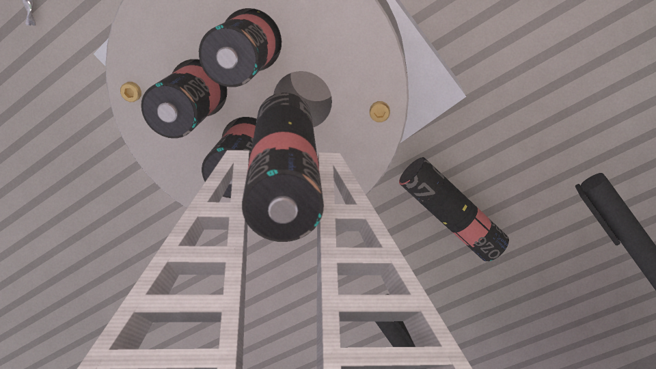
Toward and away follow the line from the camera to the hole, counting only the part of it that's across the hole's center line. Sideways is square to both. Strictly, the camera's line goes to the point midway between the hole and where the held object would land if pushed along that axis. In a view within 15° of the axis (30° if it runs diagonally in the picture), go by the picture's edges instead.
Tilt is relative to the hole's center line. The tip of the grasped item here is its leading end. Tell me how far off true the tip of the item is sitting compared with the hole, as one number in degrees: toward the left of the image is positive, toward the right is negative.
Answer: 9°

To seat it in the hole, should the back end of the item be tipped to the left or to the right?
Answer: left

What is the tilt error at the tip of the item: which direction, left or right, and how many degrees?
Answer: Left, 9°

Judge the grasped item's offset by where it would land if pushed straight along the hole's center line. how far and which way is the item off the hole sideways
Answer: 1.7 mm left

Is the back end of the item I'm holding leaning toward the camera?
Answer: Yes.

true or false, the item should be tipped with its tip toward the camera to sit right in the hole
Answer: true

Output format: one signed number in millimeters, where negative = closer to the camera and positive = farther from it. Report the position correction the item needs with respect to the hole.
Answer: -3.0

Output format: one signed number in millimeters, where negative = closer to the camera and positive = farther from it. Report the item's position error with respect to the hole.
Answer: 3.0

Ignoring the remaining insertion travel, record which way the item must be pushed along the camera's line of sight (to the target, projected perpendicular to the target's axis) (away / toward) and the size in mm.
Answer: Toward, 3.0 mm
